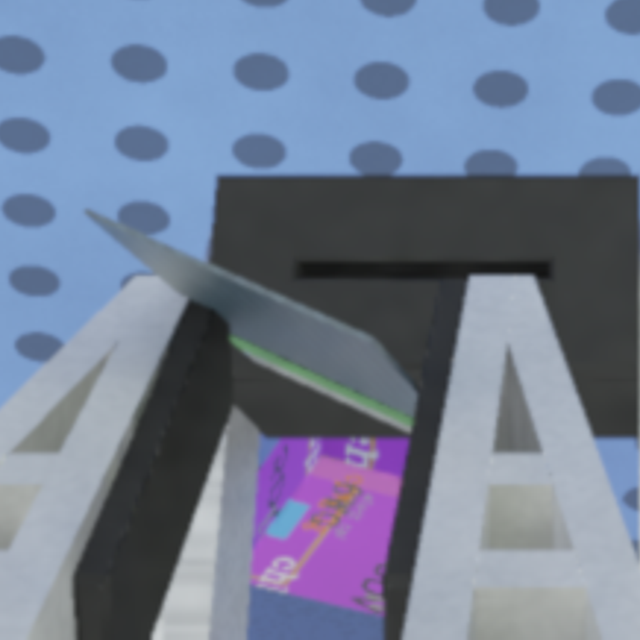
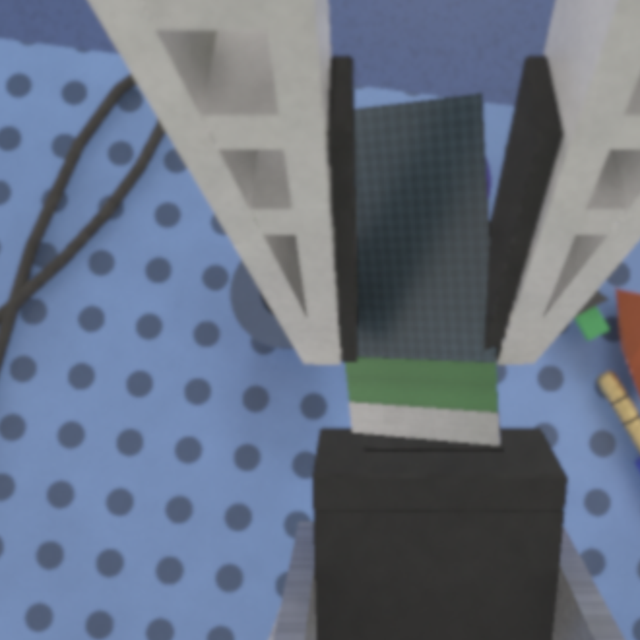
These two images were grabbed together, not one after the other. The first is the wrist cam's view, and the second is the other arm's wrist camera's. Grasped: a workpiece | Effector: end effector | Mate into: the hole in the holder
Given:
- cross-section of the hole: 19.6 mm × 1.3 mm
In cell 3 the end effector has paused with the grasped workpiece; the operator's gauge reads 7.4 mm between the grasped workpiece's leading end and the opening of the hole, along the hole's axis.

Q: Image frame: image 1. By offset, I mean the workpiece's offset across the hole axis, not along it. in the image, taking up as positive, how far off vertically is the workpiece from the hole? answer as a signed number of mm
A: -12 mm
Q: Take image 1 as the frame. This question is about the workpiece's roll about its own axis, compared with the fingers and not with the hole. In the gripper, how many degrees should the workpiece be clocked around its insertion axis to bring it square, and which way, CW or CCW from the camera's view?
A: 24° CCW
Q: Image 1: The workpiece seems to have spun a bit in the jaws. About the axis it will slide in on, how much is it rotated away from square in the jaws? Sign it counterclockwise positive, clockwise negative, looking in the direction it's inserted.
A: -24°
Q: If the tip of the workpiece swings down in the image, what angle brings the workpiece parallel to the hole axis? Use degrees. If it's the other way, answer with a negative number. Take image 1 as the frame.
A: -1
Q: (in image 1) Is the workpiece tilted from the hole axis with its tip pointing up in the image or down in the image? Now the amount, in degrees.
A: Down, 1°
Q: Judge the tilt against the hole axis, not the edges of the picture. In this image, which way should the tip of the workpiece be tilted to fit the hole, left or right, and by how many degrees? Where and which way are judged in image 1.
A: Left, 6 degrees
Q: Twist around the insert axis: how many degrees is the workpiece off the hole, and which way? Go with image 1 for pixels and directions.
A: 24°, clockwise
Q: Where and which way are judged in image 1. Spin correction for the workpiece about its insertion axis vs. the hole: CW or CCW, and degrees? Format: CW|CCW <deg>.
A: CCW 24
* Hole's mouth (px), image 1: (423, 269)
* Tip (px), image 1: (369, 409)
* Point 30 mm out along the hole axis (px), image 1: (381, 161)
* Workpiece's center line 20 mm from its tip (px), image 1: (303, 347)
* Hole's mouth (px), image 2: (435, 449)
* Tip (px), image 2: (423, 437)
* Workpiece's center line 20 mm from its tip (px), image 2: (409, 274)
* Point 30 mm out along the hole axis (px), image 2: (441, 234)
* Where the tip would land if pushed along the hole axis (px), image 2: (421, 491)
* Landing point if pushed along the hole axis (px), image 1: (380, 426)
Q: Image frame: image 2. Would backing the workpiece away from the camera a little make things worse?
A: No
